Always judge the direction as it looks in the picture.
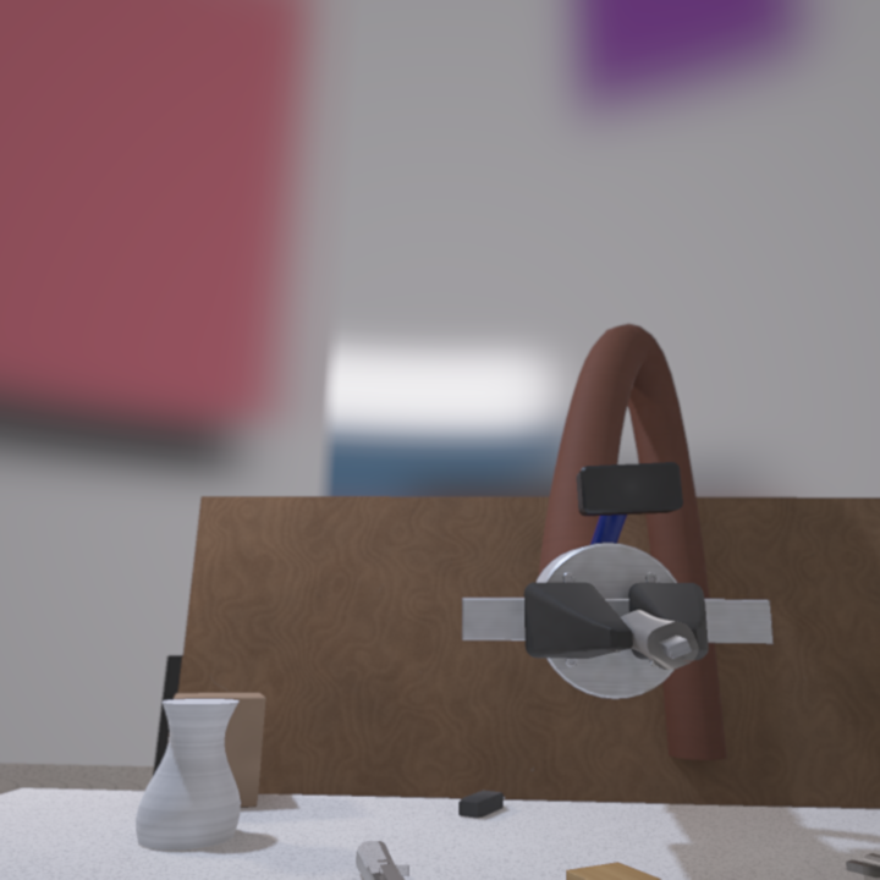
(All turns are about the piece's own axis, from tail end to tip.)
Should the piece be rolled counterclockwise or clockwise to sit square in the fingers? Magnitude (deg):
clockwise, 22 deg
